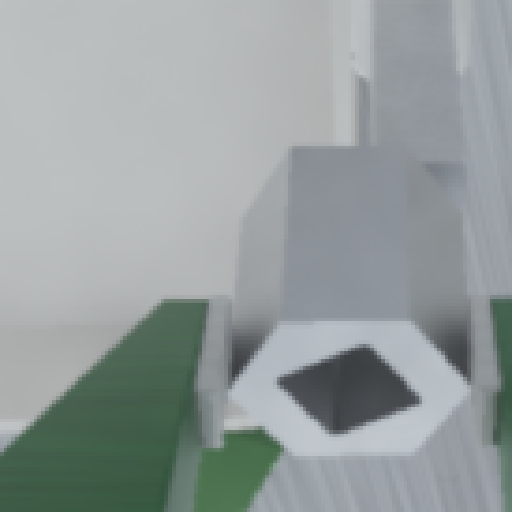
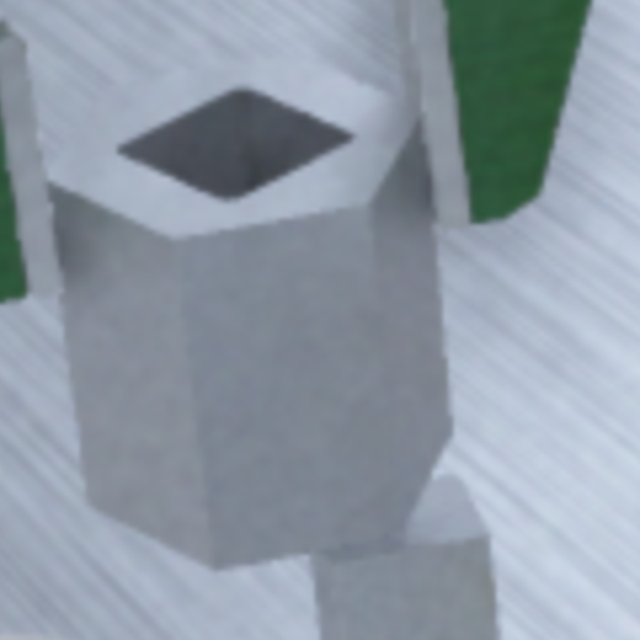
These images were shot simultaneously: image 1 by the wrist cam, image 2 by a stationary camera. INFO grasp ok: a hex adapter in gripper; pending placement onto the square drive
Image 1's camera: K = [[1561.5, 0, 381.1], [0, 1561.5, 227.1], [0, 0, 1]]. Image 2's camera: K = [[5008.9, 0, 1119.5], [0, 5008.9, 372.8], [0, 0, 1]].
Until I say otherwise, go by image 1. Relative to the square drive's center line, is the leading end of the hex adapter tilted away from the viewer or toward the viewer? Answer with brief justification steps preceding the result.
Leading end at (352, 213)
20 mm back along its center line: (349, 373)
If it were straight, that would be at (349, 350)
The difference has a component of 24.3 px away from the viewer
At about 8.4 px/mm, that's 24.3 / 8.4 = 2.9 mm
Its tail end leans asin(2.9 / 20) = 8° that way, so its leading end points toward the viewer
So: Toward

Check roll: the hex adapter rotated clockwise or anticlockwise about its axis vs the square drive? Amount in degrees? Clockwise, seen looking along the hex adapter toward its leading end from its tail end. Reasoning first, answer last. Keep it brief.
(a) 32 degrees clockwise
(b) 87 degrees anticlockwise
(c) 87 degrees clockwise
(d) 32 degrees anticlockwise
Across its leading end, its midline runs from (272, 248) to (435, 177)
Matched to the square drive, that would run from (256, 214) to (447, 213)
So it's rolled about 32° anticlockwise
So: d

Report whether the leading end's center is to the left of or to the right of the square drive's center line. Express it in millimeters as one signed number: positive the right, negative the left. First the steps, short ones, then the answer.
Leading end at (352, 213), square drive at (418, 201)
Gap along the axis ≈ 3.6 mm
Pushed straight on, it lands at (352, 191)
Its miss has a component of 65.8 px to the left
Scale that way ≈ 10.0 px/mm
Offset = 65.8 / 10.0 = 6.6 mm
So: -6.6

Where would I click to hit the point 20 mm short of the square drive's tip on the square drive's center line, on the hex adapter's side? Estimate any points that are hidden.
(423, 333)

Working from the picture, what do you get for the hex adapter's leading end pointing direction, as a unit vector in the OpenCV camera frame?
[0.00, -0.72, 0.70]

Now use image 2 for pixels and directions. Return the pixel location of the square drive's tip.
(395, 517)

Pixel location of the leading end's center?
(273, 473)

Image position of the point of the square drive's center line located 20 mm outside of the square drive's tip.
(357, 202)

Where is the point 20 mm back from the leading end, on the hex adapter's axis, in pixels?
(239, 174)

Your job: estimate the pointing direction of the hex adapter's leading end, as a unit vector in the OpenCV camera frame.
[0.01, 0.85, 0.52]

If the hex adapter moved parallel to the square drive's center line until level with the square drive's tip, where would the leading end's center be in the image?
(280, 529)

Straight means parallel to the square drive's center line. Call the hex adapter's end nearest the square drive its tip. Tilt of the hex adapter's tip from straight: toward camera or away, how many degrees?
Away, 8°

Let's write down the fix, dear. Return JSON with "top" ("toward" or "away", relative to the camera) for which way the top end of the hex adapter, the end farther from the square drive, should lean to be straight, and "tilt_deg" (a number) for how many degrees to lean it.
{"top": "away", "tilt_deg": 8}
